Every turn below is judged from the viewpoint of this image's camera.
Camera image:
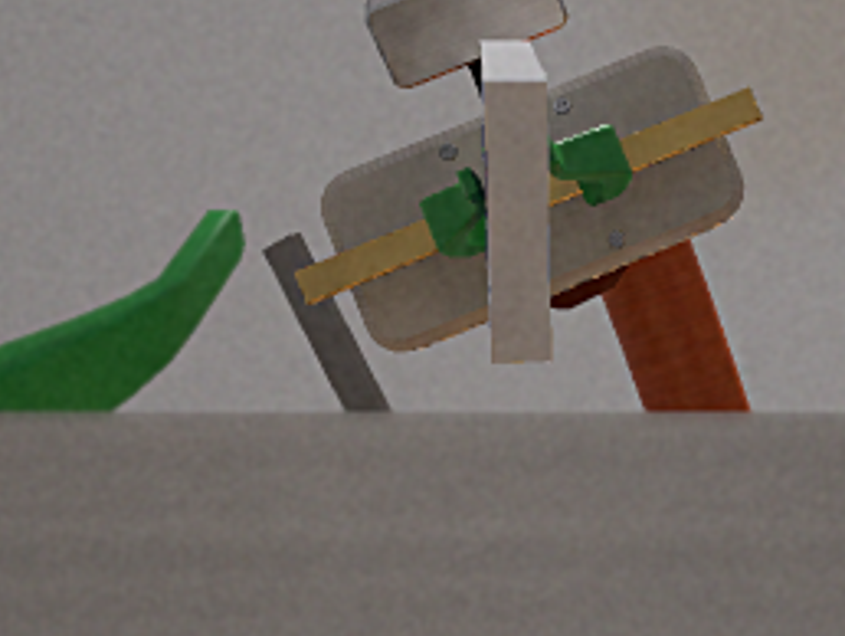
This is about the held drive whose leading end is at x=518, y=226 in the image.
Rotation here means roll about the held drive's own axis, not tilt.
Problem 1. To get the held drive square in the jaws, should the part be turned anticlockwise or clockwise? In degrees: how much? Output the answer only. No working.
Anticlockwise, 21°
